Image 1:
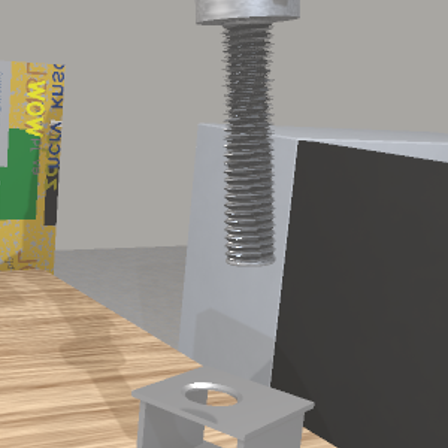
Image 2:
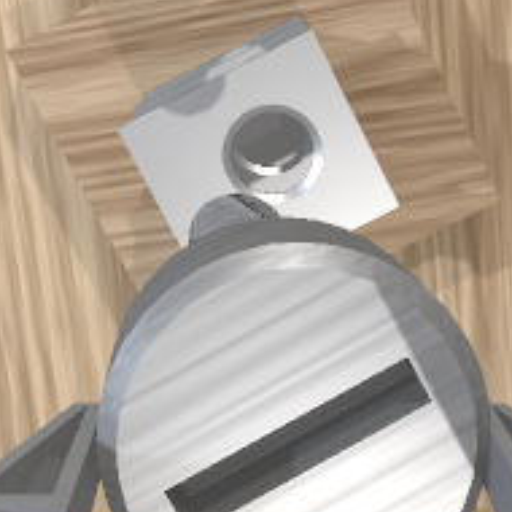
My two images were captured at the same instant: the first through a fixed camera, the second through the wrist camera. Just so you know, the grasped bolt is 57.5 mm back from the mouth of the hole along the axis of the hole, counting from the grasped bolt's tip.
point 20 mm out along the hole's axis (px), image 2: [274, 170]
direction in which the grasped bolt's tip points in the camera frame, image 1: [0.04, 0.98, 0.19]
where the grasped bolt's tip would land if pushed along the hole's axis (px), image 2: [238, 179]
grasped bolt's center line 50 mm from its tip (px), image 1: [248, 132]

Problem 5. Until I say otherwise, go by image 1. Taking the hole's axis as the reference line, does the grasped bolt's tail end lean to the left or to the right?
left

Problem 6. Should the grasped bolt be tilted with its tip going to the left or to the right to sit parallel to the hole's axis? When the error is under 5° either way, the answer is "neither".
left
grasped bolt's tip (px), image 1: [250, 262]

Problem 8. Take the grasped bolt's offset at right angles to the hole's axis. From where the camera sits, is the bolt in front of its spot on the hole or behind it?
in front
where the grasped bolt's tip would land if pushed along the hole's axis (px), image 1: [235, 400]
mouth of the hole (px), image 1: [211, 394]
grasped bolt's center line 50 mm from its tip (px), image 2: [254, 299]
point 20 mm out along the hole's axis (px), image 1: [216, 347]
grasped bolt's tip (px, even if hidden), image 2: [236, 240]
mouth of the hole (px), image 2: [272, 154]

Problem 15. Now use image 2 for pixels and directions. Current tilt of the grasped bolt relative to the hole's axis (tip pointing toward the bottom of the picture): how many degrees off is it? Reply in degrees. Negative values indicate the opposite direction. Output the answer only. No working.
5

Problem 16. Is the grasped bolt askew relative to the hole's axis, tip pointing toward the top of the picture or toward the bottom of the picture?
down

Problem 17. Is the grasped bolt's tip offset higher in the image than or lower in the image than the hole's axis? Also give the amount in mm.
lower, 6.5 mm
